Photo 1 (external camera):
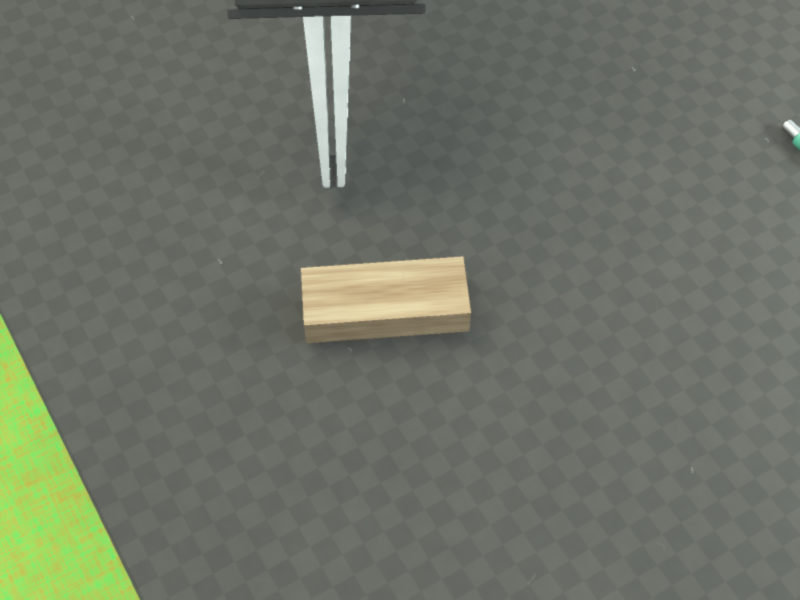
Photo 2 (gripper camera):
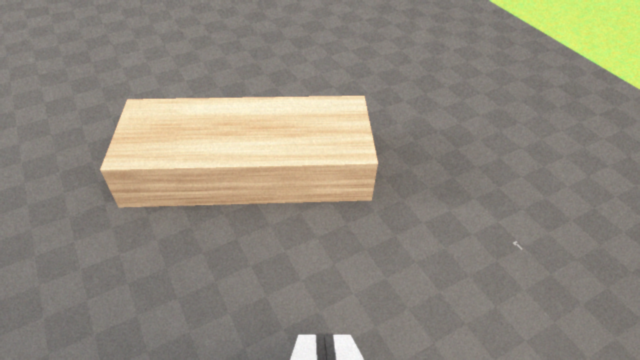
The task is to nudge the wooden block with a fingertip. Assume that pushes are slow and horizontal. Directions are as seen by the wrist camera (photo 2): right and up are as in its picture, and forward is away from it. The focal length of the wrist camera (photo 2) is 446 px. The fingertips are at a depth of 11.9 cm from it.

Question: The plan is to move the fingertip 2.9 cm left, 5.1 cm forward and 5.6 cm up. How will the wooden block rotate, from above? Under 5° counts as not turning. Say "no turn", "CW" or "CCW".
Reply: no turn
